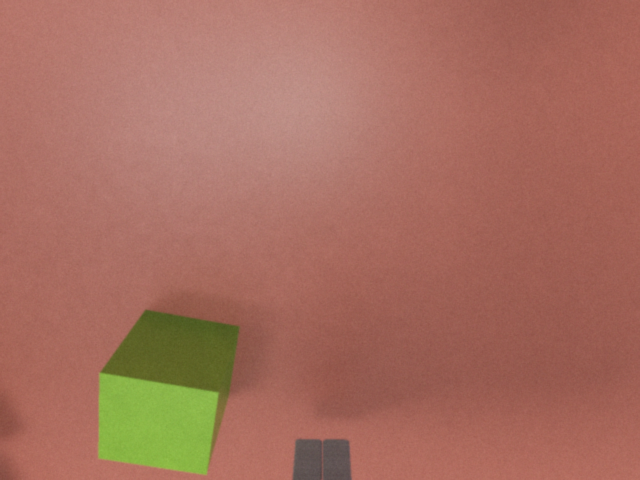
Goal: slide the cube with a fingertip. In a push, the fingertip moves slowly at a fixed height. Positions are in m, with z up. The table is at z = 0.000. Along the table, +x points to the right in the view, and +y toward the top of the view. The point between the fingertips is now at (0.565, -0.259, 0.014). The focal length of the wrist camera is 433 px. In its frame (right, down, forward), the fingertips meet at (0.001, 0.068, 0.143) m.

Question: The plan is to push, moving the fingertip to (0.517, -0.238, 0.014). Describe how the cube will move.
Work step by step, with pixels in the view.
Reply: The push goes from (322, 447) to (169, 398).
In the view, it goes mostly left.
The center of mass is at (174, 387).
The push's line passes below the center of mass.
Pushing left, below the center of mass, turns it clockwise.
Answer: It slides, and turns clockwise by about 40° (seen from above).

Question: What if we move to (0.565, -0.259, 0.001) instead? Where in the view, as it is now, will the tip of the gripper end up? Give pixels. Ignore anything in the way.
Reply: (322, 417)

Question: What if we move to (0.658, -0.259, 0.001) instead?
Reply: (582, 419)

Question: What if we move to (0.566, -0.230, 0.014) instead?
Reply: (325, 377)

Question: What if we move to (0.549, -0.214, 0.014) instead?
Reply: (266, 332)
